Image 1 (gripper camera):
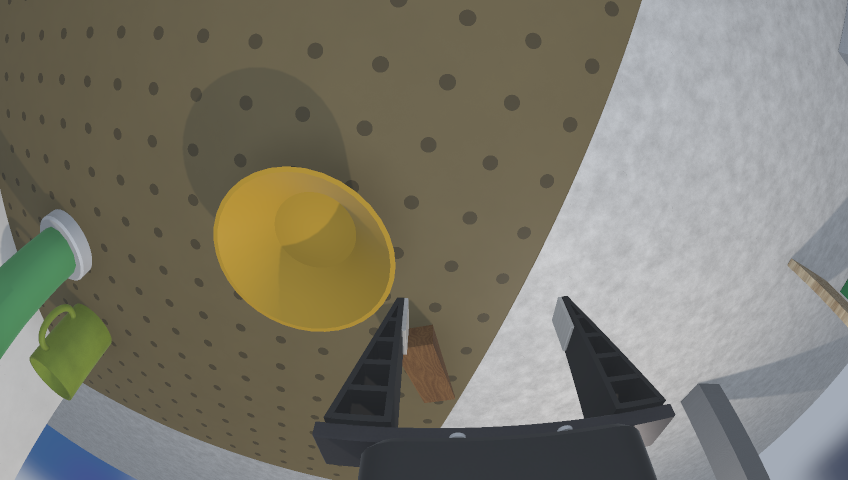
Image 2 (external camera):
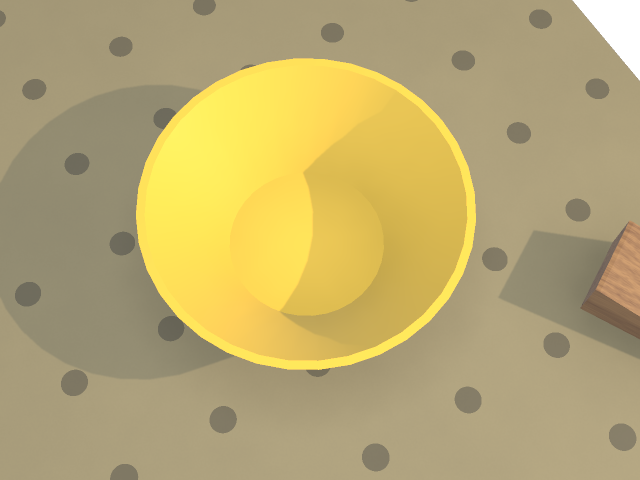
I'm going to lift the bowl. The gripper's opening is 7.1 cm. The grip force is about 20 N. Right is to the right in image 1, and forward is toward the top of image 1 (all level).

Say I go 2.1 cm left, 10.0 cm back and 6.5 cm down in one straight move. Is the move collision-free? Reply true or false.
true
